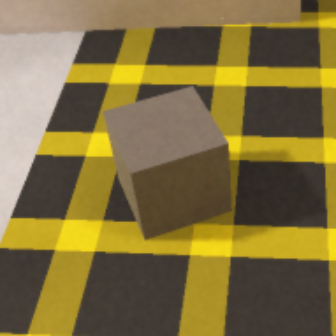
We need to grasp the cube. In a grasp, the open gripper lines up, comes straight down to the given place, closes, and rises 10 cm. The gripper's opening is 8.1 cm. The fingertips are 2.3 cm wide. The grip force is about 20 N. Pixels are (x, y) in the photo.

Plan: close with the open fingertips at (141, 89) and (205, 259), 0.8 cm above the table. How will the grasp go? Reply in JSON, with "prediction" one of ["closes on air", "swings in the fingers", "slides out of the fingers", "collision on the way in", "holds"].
{"prediction": "holds"}
